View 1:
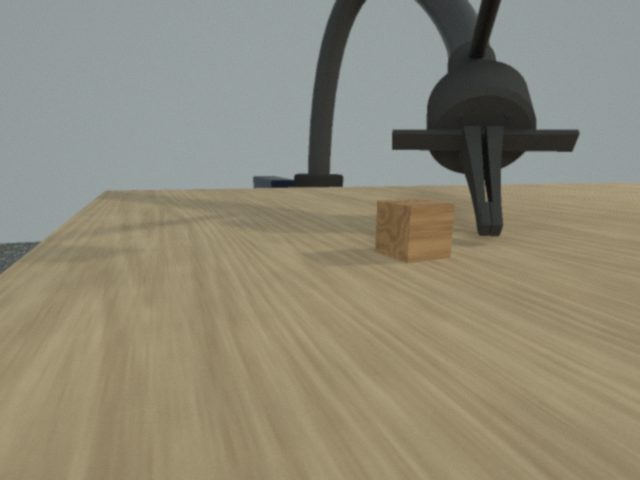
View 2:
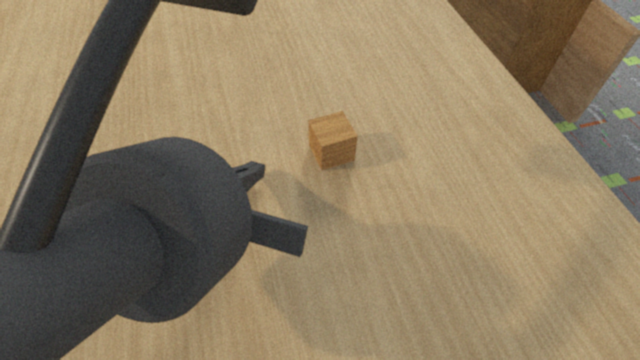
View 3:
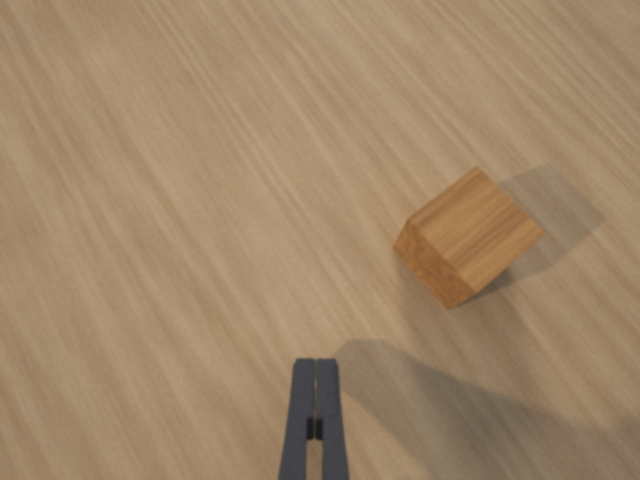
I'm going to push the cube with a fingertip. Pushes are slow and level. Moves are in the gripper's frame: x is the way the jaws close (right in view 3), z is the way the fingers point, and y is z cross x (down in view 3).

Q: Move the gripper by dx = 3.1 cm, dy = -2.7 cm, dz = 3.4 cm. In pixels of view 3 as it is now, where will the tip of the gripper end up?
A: (408, 240)

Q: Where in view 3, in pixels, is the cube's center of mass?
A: (461, 241)

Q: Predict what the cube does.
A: It slides, and turns clockwise by about 20° (seen from above).

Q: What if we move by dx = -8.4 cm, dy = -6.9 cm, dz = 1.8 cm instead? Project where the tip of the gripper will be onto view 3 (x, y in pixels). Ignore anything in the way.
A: (1, 132)

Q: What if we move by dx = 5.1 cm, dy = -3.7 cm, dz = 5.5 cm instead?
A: (454, 187)

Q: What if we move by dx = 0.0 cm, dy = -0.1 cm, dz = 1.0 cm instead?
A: (316, 343)

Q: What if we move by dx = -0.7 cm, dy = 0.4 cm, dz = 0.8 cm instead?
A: (294, 359)
